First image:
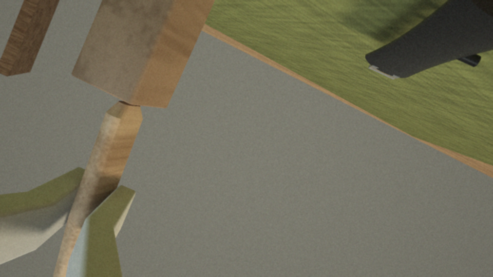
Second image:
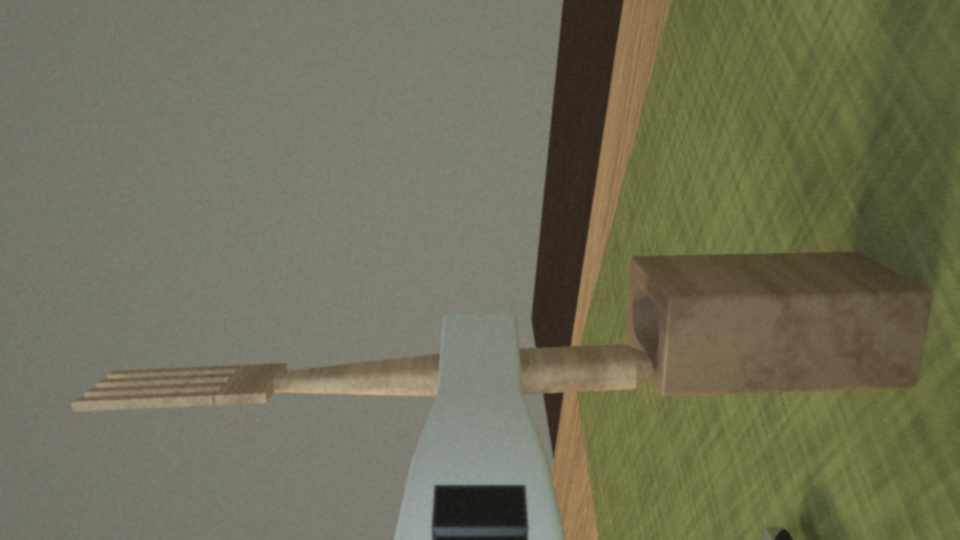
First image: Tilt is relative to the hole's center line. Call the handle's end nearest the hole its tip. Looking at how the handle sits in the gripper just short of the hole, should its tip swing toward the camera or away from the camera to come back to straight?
Its tip should swing 1.7° away from the camera.
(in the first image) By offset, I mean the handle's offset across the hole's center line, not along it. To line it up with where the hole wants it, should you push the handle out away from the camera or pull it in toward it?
Push out
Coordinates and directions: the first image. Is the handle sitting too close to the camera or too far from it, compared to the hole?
Too close
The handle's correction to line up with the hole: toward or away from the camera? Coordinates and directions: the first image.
Away
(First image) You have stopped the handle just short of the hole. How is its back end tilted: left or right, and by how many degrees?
Right, 3.3°
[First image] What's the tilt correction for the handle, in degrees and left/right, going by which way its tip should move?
3.3° right
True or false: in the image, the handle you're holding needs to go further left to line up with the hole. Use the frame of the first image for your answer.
True
